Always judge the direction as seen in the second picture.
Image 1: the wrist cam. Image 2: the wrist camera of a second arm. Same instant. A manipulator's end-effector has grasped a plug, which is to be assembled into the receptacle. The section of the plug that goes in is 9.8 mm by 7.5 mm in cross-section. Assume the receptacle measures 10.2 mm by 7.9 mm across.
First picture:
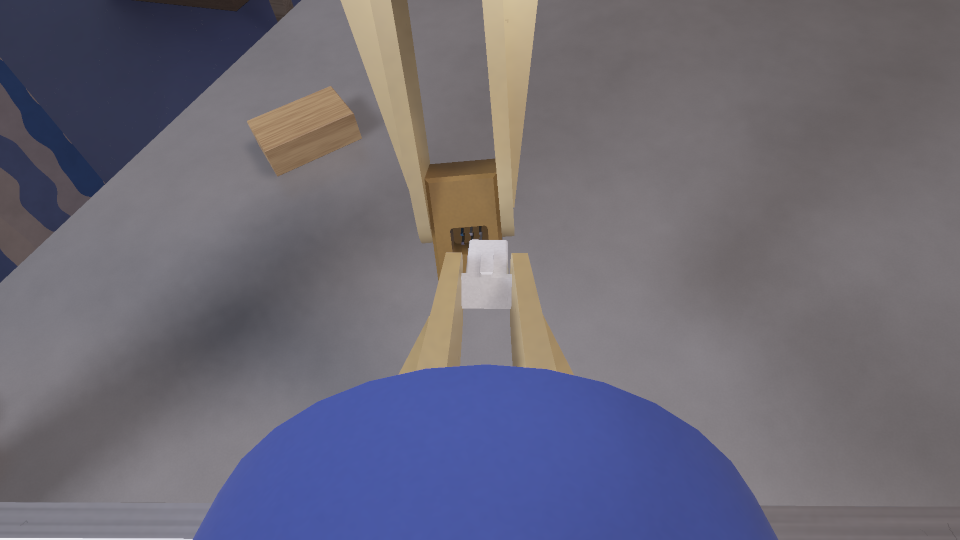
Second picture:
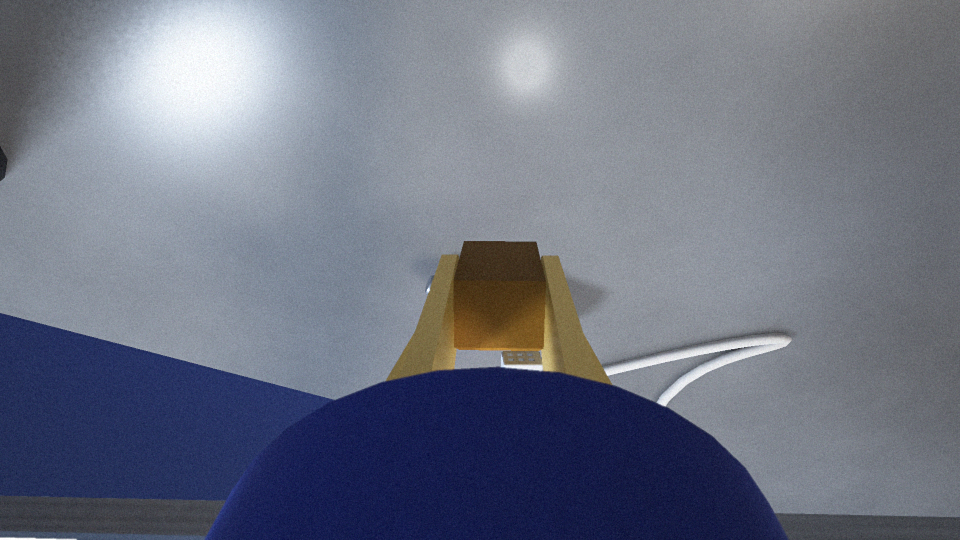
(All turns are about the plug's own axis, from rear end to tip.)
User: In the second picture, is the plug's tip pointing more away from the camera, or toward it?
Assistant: Toward
